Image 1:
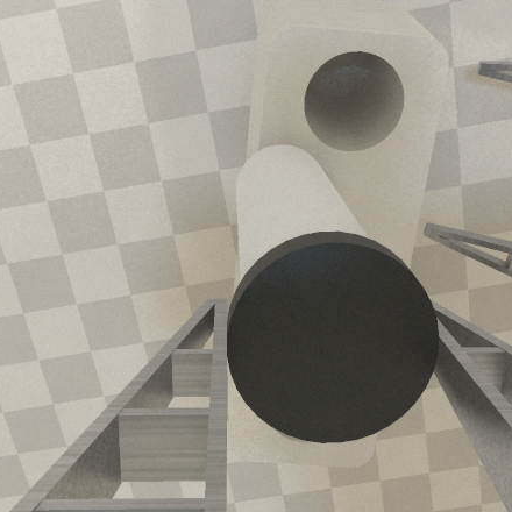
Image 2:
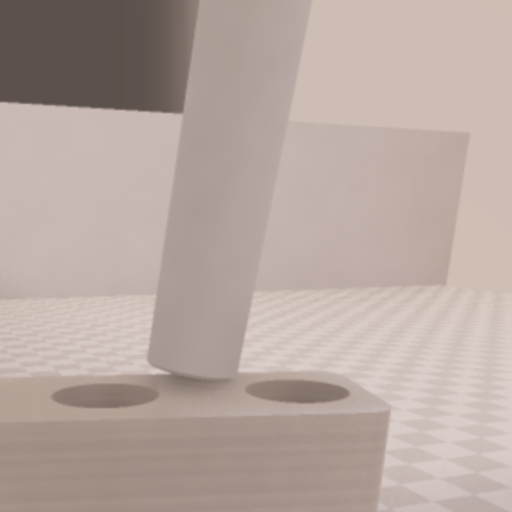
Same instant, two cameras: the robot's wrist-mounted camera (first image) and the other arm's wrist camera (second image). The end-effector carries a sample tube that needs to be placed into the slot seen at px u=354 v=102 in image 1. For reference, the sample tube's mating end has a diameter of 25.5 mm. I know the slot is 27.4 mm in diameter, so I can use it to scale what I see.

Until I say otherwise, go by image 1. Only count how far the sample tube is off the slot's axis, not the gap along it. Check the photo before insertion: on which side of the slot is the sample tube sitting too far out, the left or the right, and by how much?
The left, 26.2 mm
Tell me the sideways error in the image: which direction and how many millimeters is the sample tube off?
Left, 26.2 mm
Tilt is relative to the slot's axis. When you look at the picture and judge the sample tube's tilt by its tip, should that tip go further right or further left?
The tip should go further right.
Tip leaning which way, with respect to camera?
Away from the camera.
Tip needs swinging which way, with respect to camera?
Toward the camera.
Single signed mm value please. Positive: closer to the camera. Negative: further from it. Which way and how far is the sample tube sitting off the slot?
-16.3
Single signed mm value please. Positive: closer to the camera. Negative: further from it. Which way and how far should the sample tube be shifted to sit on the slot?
16.3
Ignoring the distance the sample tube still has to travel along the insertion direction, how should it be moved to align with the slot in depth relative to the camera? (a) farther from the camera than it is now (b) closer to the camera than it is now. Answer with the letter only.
b
